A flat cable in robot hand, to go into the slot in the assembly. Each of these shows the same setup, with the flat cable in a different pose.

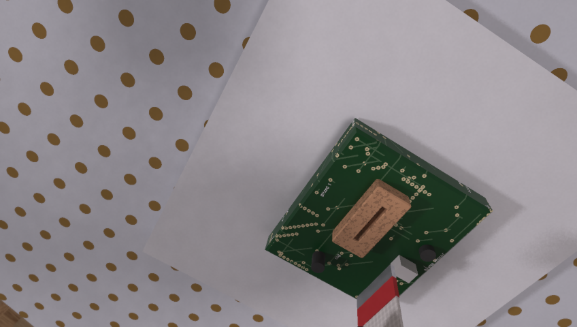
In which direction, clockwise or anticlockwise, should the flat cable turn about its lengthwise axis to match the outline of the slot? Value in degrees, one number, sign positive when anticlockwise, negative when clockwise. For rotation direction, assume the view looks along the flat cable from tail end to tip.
0
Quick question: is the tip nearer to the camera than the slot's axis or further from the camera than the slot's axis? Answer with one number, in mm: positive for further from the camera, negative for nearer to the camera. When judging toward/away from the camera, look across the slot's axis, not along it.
-0.3
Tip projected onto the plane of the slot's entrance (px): (369, 224)

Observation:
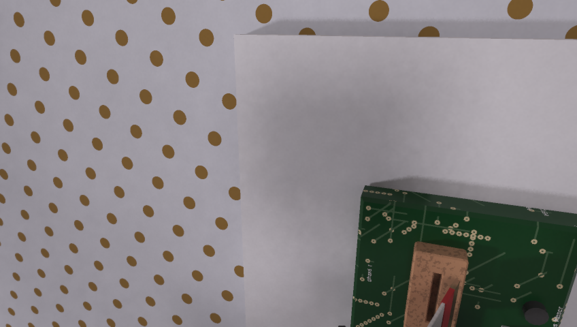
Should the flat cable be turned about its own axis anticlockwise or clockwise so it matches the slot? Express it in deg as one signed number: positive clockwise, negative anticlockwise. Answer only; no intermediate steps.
0
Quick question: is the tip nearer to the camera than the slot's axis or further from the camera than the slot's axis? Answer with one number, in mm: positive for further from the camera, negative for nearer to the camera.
-0.4
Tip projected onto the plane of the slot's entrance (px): (452, 298)
